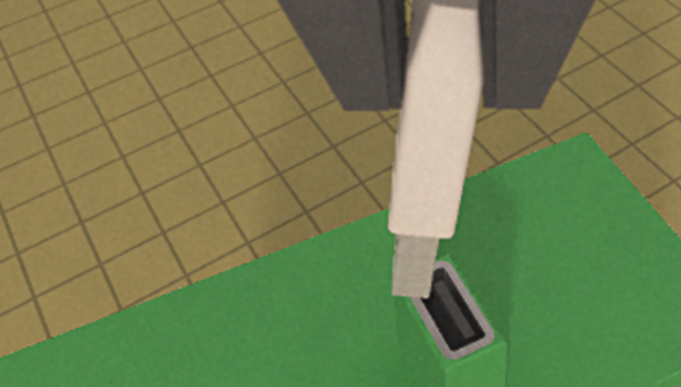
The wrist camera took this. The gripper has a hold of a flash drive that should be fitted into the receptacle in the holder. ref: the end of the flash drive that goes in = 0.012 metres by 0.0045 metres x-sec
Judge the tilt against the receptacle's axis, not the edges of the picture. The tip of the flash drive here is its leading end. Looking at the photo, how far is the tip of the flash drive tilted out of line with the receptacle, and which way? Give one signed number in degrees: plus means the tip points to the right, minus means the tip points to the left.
-9°
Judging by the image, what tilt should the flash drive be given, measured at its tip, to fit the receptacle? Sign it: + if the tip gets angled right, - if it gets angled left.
9°
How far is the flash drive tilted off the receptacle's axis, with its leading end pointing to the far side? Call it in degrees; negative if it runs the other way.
-4
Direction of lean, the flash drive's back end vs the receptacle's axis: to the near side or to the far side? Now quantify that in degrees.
4 deg to the far side
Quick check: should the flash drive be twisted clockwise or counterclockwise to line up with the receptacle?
counterclockwise
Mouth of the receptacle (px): (447, 307)
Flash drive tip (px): (411, 259)
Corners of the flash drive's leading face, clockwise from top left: (396, 222), (431, 225), (428, 299), (390, 296)
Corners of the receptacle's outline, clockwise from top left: (409, 280), (443, 266), (487, 336), (451, 353)
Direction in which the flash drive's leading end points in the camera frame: [-0.16, 0.77, 0.62]
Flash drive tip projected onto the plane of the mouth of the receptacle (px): (415, 309)
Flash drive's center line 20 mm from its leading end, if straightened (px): (403, 143)
